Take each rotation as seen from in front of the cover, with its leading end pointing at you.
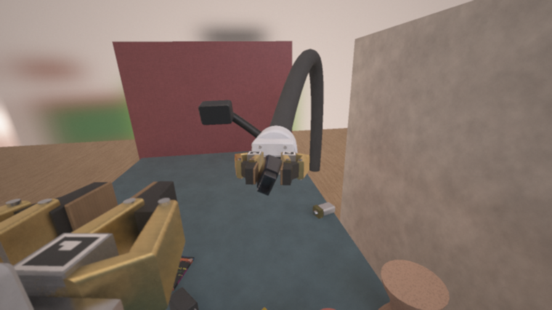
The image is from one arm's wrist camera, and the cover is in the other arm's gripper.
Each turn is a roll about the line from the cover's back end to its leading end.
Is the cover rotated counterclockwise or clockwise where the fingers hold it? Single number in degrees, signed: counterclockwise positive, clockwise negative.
-23

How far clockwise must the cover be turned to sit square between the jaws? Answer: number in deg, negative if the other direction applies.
-23
